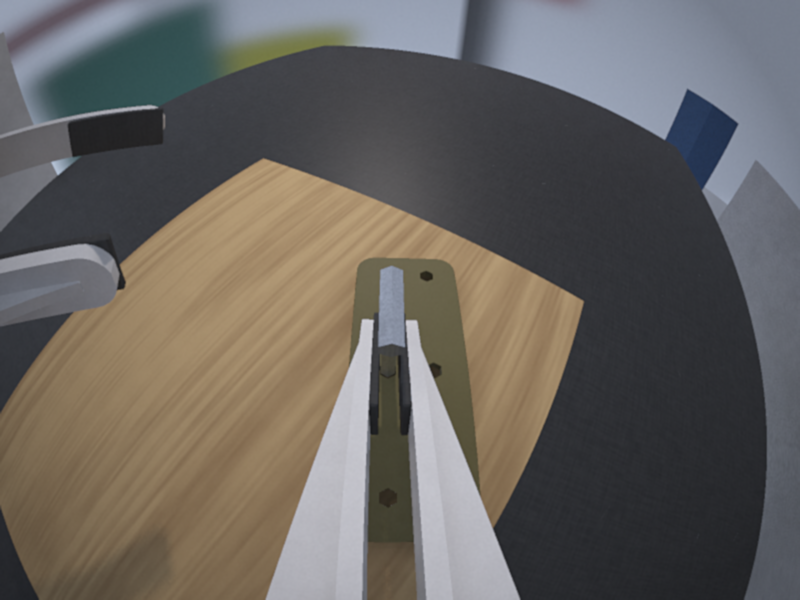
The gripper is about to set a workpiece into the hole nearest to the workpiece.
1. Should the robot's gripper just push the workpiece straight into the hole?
Yes. It's lined up and straight, so push it straight in.
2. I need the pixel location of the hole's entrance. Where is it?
x=387, y=370
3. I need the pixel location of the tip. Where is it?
x=387, y=369
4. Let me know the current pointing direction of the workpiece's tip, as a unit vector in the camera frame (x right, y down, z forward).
[-0.05, 0.58, 0.81]
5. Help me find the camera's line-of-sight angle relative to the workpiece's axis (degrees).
24
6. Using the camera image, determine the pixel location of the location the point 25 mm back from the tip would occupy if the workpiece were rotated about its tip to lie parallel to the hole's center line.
x=388, y=342
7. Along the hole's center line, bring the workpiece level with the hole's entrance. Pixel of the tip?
x=387, y=370
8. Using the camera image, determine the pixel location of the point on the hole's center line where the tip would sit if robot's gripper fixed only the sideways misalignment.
x=387, y=370
